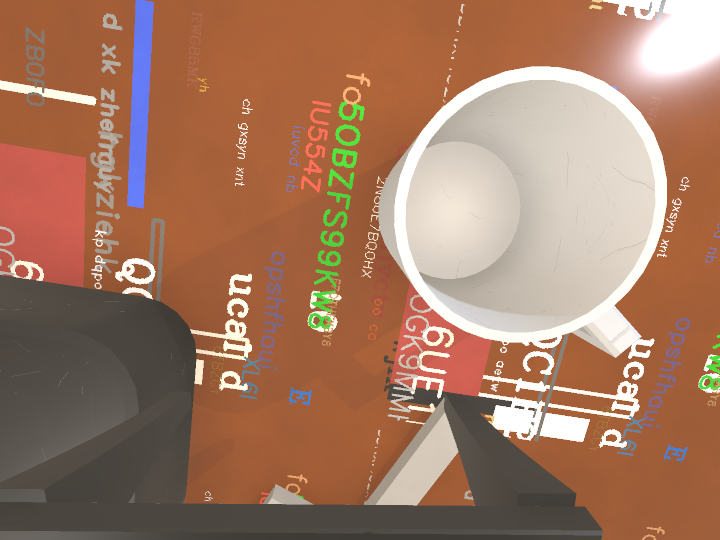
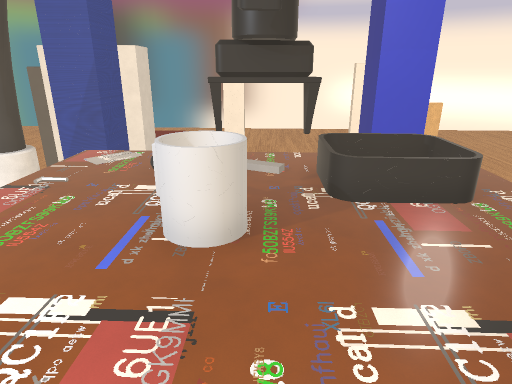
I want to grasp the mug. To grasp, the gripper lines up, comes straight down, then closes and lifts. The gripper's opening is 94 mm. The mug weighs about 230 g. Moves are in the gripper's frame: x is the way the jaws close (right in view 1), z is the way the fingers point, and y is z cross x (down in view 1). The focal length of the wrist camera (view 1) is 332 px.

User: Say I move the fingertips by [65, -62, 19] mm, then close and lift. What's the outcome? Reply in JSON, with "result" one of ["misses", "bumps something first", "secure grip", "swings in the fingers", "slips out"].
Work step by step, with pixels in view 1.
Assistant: Open fingertips: [367, 229] and [604, 231]
Their height above the table: 62 mm
Way in: clear.
The fingers overlap it by 28 mm from their tips.
Width at the pads: 82 mm
Once gripped, the pads press on it head-on.
Weight: about 230 g
Center of mass: [481, 222], 2 mm horizontally from the middle of where it's gripped
The pads can hold that.
Answer: {"result": "secure grip"}

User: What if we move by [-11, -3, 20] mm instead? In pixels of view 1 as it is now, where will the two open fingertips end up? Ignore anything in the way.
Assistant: [189, 365] and [408, 367]

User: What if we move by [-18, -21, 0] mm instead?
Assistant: [135, 345] and [396, 348]
